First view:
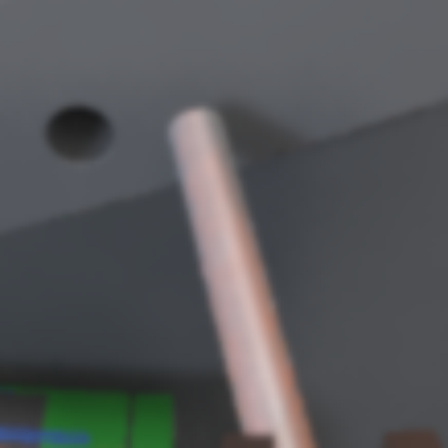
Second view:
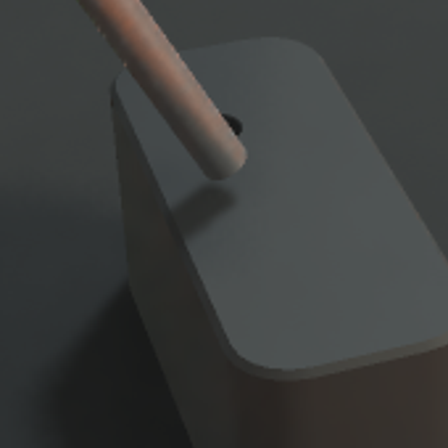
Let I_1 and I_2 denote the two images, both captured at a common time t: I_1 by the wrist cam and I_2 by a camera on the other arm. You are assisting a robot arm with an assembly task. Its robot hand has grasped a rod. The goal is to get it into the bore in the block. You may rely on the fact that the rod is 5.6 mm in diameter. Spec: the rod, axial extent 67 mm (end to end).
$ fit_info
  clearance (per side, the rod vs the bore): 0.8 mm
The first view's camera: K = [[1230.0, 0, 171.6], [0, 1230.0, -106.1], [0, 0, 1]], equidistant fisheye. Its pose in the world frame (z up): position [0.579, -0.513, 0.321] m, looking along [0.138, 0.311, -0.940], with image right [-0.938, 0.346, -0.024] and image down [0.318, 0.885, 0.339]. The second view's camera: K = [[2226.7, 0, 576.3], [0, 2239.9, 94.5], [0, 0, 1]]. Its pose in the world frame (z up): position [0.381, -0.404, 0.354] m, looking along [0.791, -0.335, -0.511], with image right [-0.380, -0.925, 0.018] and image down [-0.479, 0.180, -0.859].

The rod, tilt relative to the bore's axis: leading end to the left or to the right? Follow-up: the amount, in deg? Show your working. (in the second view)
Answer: Leading end at (225, 162)
20 mm back along its center line: (142, 48)
If it were straight, that would be at (214, 13)
The difference has a component of 73.7 px to the left
At about 8.96 px/mm, that's 73.7 / 8.96 = 8.2 mm
Its rear end leans asin(8.2 / 20) = 24° that way, so its leading end points to the right
So: 24° right
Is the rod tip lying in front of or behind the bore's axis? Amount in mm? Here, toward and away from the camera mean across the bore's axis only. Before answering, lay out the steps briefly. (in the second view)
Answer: The second view: leading end at (225, 162), bore at (211, 129)
The first view: leading end at (195, 126), bore at (80, 135)
Let g be the gap along the axis, d the offset away from the second view's camera, and s the offset to the right in the second view
s ≈ 1.4 mm
In the second view it looks -4.0 mm out along the axis: 0.85 g + 0.52 d = -4.0
In the first view it looks 11.5 mm across the axis (right is positive): -0.95 d - 0.32 s = 11.5
Solving: g = 3.0 mm, d = -12.6 mm
So: 12.6 mm in front
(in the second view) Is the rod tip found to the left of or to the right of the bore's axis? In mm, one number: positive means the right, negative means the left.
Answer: 1.4
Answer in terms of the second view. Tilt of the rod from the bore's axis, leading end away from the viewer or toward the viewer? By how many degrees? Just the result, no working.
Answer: 10° away
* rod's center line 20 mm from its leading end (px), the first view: (240, 294)
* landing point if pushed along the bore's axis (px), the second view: (226, 183)
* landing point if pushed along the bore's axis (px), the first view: (195, 112)
